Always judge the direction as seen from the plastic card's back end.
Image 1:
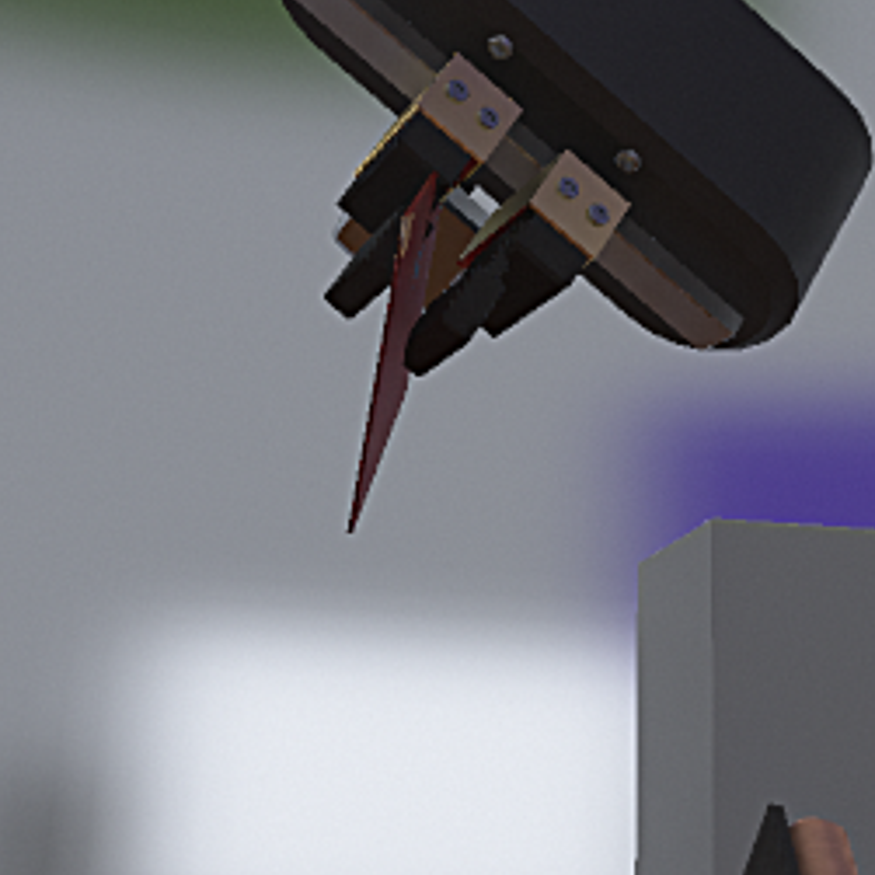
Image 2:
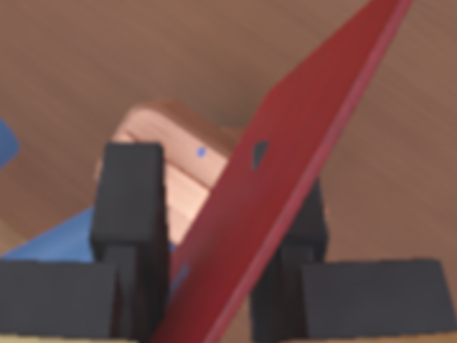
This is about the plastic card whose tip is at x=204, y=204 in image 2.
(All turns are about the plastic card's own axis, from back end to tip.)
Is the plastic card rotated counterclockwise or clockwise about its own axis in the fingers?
clockwise
